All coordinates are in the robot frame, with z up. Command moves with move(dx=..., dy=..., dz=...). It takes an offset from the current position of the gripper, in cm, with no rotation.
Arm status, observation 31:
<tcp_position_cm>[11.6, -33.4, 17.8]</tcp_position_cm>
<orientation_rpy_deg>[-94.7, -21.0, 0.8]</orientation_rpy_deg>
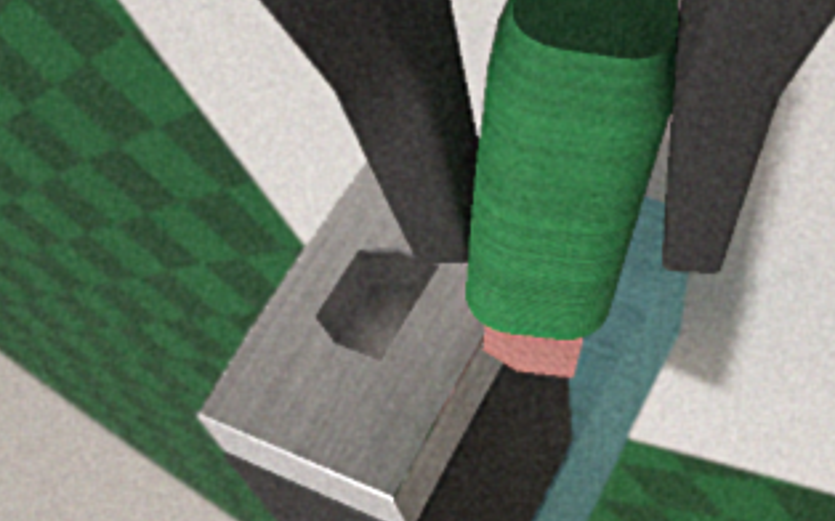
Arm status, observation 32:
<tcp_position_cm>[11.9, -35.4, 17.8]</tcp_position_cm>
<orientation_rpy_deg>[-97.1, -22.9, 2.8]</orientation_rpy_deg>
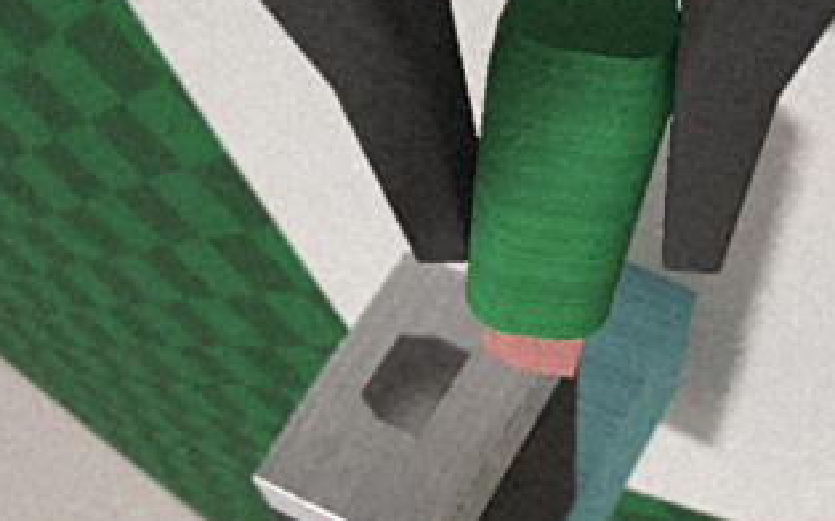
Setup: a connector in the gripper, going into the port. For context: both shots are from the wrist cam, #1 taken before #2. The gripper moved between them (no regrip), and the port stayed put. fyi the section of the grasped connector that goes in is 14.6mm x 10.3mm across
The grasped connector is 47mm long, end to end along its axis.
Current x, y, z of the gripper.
[11.9, -35.4, 17.8]
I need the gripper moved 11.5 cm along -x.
move(dx=-11.5, dy=0.0, dz=0.0)
